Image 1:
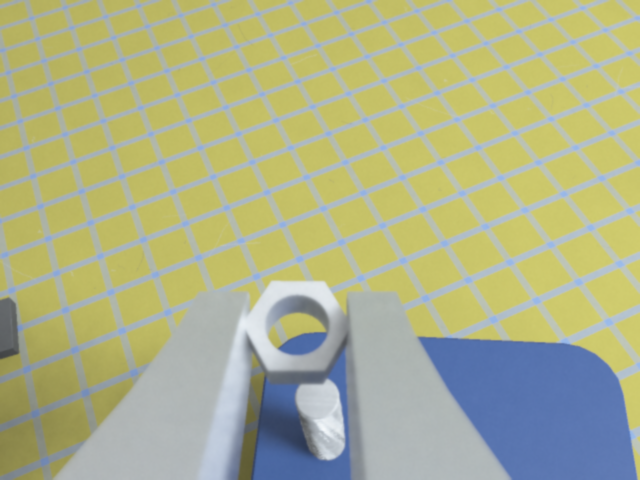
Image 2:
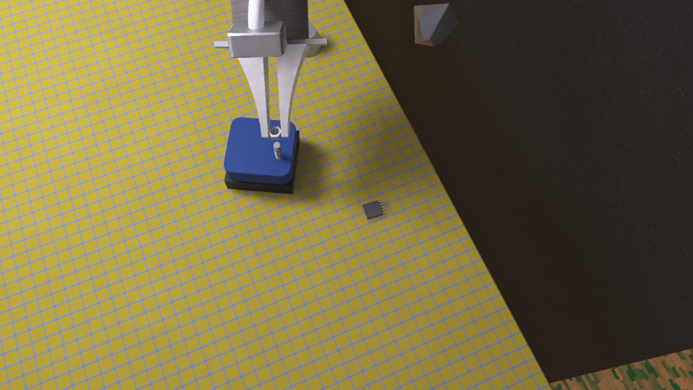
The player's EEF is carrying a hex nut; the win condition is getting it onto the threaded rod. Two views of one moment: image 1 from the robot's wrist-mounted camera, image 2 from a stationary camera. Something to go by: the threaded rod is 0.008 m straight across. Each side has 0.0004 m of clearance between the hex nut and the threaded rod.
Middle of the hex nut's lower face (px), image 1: (297, 341)
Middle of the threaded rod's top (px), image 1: (316, 397)
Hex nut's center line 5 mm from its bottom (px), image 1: (297, 329)
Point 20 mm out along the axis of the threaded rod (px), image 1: (307, 352)
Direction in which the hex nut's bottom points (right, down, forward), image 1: [-0.02, 0.47, 0.88]
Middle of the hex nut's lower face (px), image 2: (275, 135)
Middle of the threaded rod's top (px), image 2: (276, 145)
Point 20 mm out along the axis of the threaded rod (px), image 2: (275, 136)
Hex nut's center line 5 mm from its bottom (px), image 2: (275, 132)
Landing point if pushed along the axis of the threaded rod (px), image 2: (277, 145)
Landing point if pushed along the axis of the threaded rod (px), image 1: (310, 395)
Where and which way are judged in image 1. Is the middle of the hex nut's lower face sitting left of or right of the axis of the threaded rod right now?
Left
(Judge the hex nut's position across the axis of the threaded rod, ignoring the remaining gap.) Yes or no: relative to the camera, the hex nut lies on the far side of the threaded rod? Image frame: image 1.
Yes
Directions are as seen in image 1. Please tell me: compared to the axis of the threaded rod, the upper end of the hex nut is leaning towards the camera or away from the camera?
Towards
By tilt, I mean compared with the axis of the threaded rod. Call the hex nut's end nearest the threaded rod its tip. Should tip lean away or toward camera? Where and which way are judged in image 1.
toward
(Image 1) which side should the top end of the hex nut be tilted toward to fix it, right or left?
left
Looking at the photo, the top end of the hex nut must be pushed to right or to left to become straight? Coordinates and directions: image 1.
left
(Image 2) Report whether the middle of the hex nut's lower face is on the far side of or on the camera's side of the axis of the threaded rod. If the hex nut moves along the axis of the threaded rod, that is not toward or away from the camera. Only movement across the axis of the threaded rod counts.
Camera's side
